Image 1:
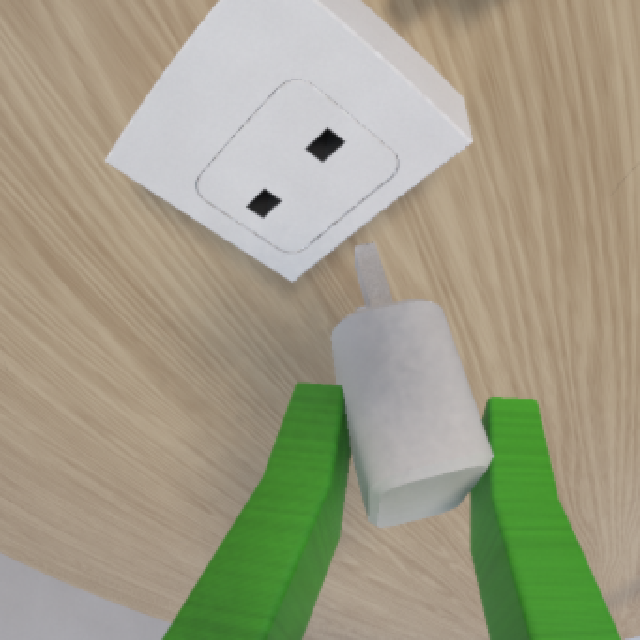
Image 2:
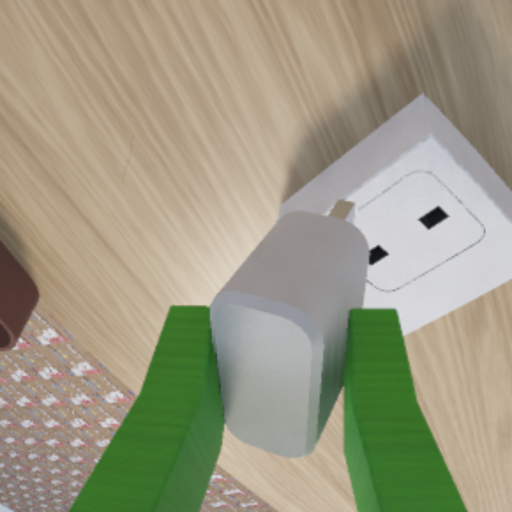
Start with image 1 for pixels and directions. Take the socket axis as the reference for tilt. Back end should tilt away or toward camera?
toward
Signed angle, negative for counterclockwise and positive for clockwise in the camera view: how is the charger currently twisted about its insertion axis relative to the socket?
-44°
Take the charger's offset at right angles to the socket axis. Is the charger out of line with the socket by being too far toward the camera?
No
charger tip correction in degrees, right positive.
16
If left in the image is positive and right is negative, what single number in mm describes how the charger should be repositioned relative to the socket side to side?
+18.6 mm
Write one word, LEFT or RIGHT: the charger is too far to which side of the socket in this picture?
RIGHT
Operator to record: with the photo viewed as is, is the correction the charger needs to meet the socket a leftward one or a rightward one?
Leftward
